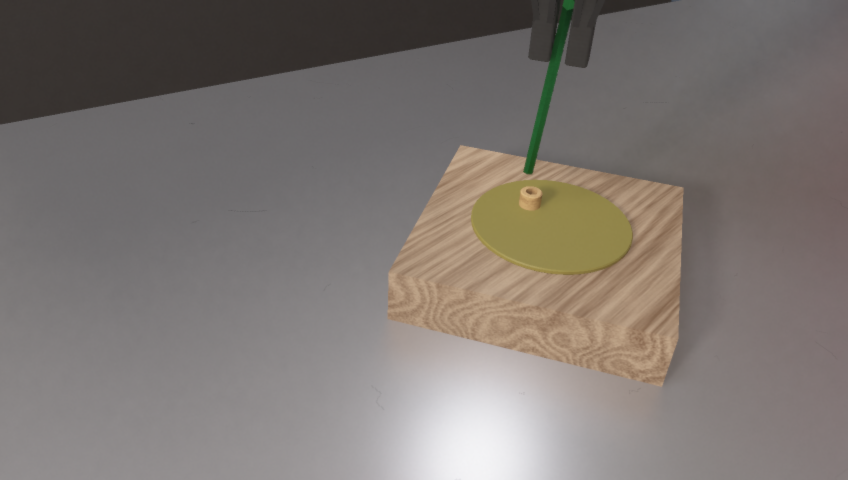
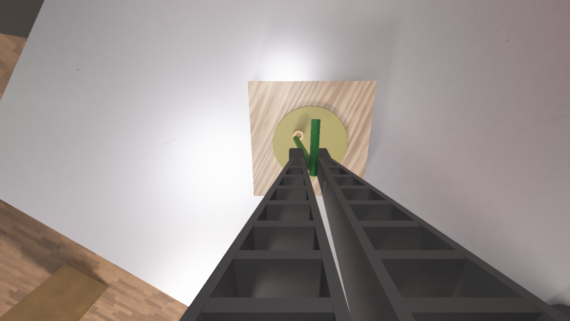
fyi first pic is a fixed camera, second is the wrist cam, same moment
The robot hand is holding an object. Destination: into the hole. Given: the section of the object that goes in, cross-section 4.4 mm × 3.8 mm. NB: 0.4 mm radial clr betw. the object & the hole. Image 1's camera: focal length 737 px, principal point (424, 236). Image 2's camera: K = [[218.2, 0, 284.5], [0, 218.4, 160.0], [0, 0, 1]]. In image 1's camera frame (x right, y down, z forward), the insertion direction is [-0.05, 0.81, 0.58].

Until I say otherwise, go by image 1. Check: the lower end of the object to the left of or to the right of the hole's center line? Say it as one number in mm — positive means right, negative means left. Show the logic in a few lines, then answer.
Tip at (528, 172), hole at (531, 191)
Gap along the axis ≈ 8.4 mm
Pushed straight in, it lands at (525, 190)
Its miss has a component of 6.5 px left
Scale that way ≈ 2.5 px/mm
Offset = 6.5 / 2.5 = 2.6 mm
Answer: -2.6

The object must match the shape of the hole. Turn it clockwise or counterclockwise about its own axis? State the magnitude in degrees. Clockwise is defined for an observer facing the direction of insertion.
Hard to tell from this view: probably between 8° clockwise and 33° counterclockwise. I'd look again from closer, or from another side.
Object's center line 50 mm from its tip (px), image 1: (557, 53)
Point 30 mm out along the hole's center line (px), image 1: (542, 124)
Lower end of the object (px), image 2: (295, 138)
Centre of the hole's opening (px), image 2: (298, 135)
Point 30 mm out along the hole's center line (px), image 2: (301, 145)
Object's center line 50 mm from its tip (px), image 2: (306, 158)
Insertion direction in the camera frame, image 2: [0.00, -0.33, 0.94]
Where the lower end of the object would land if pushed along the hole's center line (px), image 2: (295, 135)
